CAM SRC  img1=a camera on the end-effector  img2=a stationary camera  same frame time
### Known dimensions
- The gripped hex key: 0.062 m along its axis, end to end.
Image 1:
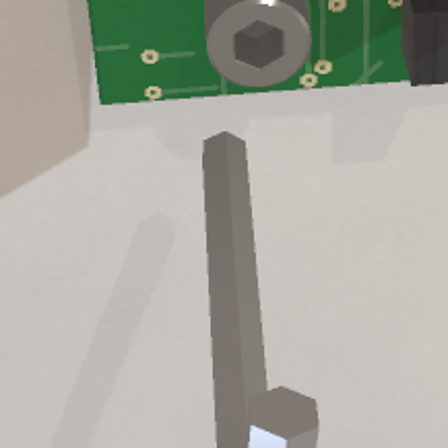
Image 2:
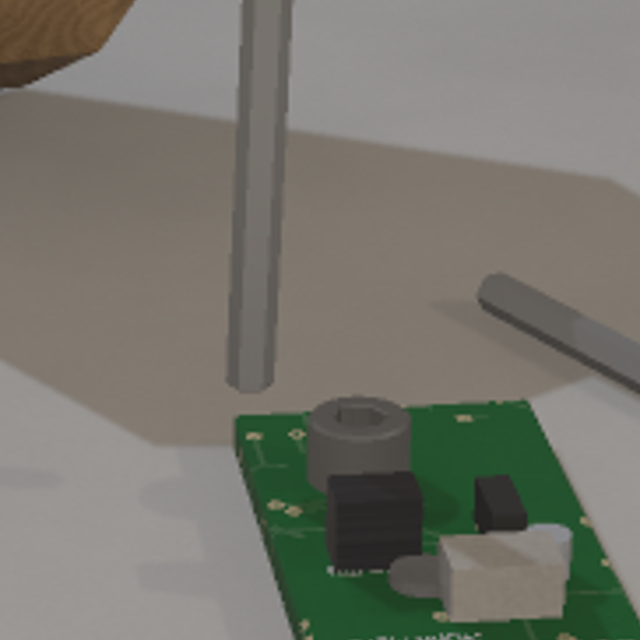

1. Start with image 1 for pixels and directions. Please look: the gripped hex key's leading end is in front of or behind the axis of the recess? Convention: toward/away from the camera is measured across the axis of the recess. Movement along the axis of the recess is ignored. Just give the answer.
Behind
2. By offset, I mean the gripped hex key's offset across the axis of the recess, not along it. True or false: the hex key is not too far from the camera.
False
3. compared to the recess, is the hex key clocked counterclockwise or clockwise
clockwise
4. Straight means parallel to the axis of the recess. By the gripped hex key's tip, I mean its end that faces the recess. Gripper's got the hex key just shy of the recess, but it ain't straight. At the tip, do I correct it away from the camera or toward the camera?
Toward
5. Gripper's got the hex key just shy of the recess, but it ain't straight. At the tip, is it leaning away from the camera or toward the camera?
Away
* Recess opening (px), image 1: (259, 46)
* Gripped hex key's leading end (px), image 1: (223, 149)
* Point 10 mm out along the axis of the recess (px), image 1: (266, 104)
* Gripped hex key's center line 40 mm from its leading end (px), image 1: (242, 427)
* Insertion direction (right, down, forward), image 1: [0.00, -0.66, 0.75]
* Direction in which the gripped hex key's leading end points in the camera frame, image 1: [0.01, -0.63, 0.77]
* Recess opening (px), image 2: (359, 415)
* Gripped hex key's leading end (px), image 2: (249, 385)
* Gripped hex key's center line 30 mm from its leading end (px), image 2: (262, 98)
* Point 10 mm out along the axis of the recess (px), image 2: (361, 322)
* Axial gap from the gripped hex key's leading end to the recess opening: 2 mm
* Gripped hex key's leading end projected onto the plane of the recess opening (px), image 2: (249, 404)
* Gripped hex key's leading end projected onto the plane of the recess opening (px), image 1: (222, 136)
